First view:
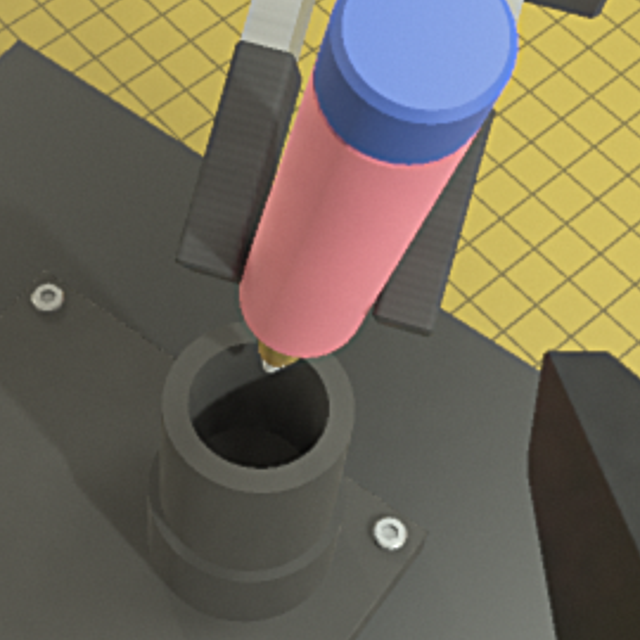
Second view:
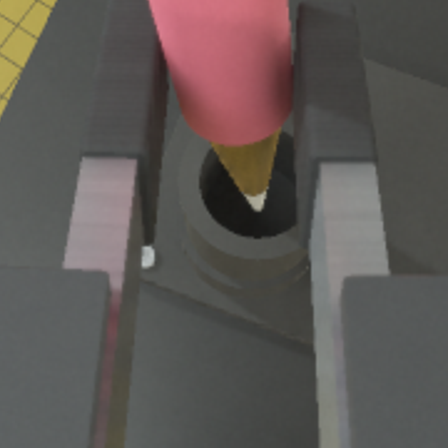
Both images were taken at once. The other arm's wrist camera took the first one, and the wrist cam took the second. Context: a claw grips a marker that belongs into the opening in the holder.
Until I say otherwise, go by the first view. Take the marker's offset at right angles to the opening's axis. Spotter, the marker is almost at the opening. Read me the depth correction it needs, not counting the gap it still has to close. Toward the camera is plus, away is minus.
+6 mm

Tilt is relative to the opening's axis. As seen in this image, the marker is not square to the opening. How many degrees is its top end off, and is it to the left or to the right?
5 degrees, to the right

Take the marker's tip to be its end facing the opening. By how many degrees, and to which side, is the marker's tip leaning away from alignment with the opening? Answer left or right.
5 degrees, left

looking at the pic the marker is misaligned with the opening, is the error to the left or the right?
to the right

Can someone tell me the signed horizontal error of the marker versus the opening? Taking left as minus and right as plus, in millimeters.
+1 mm

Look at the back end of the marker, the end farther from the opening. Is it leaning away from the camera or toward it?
Toward it
